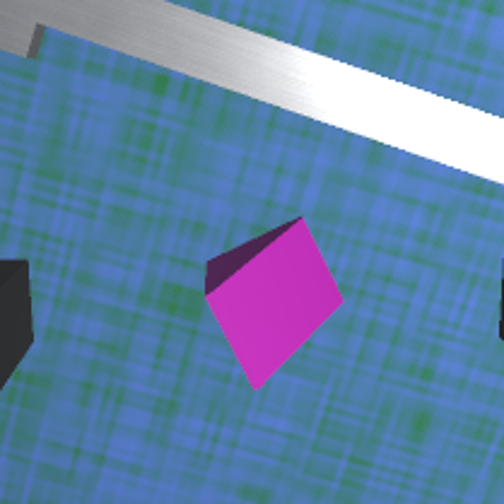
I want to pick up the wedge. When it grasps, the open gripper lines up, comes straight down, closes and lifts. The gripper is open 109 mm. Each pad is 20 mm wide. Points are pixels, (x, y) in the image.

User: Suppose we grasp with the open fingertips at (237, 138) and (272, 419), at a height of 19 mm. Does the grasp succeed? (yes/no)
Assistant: yes
